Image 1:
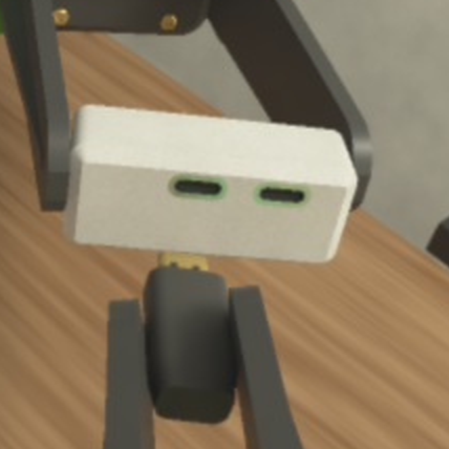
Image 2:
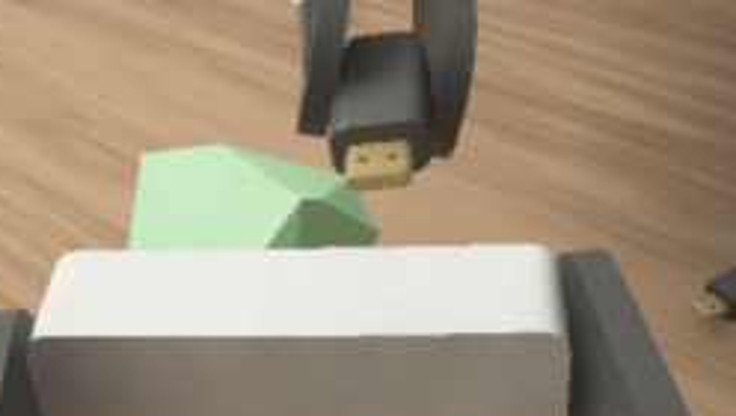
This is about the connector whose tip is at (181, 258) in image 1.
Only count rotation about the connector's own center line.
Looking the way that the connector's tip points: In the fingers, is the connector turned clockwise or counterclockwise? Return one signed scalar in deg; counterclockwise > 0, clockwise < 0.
-18.3
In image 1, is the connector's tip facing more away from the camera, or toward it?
away
